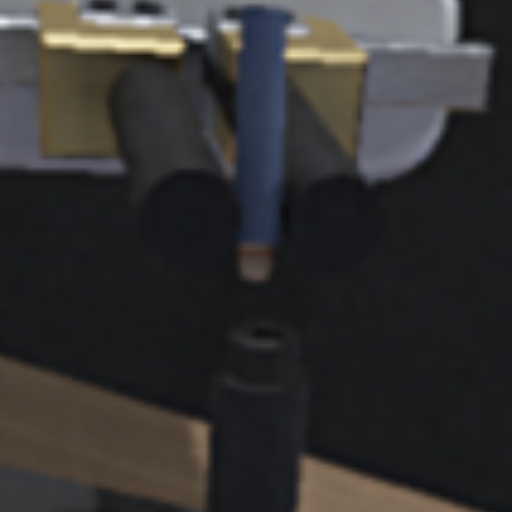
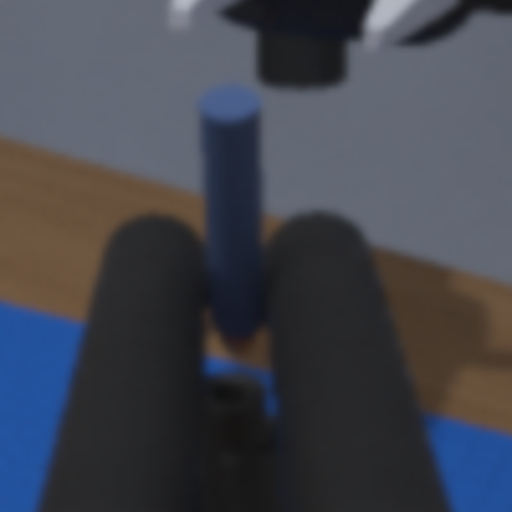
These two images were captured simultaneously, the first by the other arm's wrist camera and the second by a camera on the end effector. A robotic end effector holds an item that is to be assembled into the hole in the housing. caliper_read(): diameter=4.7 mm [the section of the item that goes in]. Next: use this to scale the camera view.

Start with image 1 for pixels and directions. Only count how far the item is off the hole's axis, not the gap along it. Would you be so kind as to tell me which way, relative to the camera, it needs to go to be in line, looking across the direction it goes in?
Toward the camera

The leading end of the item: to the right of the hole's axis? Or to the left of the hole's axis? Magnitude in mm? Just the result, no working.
1.9 mm left

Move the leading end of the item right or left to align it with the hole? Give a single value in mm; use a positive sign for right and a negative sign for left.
1.9

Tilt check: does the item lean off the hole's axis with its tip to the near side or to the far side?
Near side

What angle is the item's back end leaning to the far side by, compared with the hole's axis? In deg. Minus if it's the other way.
17

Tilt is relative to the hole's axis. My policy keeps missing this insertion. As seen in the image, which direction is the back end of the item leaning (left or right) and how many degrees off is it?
Left, 2 degrees

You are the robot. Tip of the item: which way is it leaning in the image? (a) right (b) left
a

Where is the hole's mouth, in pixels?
[264, 334]

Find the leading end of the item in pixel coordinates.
[255, 278]

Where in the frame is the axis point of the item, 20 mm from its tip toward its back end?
[259, 135]

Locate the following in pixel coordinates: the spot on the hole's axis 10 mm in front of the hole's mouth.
[269, 268]

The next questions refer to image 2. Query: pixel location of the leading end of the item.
[239, 348]

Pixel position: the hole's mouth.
[228, 391]

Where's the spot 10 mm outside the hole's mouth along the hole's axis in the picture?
[226, 321]

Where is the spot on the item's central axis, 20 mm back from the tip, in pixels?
[234, 225]

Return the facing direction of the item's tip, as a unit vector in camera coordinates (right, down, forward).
[0.07, 0.83, 0.55]

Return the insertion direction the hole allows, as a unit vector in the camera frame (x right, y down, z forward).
[0.04, 0.96, 0.28]

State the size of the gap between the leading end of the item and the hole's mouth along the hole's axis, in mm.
7.5

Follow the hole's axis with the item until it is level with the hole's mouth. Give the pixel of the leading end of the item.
[240, 401]

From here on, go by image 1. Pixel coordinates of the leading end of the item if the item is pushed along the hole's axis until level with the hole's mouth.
[251, 328]
